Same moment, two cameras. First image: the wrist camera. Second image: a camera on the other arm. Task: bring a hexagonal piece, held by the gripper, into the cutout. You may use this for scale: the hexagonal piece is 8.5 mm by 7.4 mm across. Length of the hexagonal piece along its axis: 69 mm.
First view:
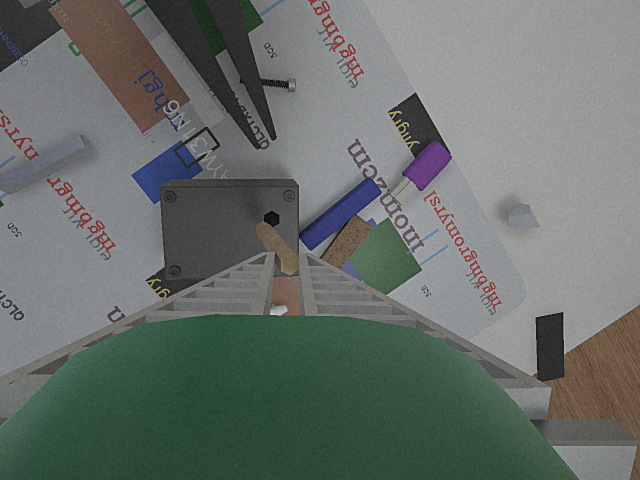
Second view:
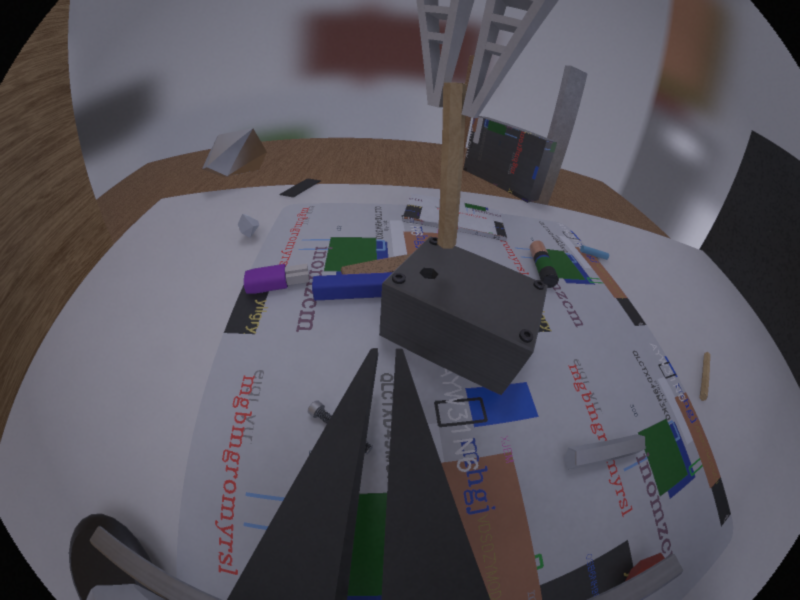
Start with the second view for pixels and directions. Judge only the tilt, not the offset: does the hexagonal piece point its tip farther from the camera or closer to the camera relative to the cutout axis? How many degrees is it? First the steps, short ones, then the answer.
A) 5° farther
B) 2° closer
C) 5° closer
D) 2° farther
If it were straight, the hexagonal piece would be seen about 59° from end-on
It's seen about 61° from end-on
Its back end leans 61 - 59 = 2° farther from the camera, so its tip points closer to the camera
Final answer: B
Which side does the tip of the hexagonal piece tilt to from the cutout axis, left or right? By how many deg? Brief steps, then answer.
Tip at [446, 244]
50 mm back along its center line: [453, 132]
If it were straight, that would be at [469, 135]
The difference has a component of 16.8 px left
At about 2.7 px/mm, that's 16.8 / 2.7 = 6.2 mm
Its back end leans asin(6.2 / 50) = 7° that way, so its tip points right
Final answer: 7° right
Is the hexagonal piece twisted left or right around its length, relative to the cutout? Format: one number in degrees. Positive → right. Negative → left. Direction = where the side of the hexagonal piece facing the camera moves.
-2
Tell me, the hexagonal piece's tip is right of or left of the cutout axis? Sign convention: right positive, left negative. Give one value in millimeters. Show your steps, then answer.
Tip at [446, 244], cutout at [429, 273]
Gap along the axis ≈ 18.0 mm
Pushed straight in, it lands at [439, 275]
Its miss has a component of 10.9 px right
Scale that way ≈ 2.05 px/mm
Offset = 10.9 / 2.05 = 5.3 mm
Final answer: 5.3
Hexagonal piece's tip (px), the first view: [263, 229]
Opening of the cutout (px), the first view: [271, 219]
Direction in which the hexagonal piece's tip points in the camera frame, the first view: [-0.26, -0.21, 0.94]
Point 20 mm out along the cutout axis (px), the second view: [435, 238]
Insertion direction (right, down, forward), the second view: [-0.10, 0.71, 0.69]
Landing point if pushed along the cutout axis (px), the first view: [262, 222]
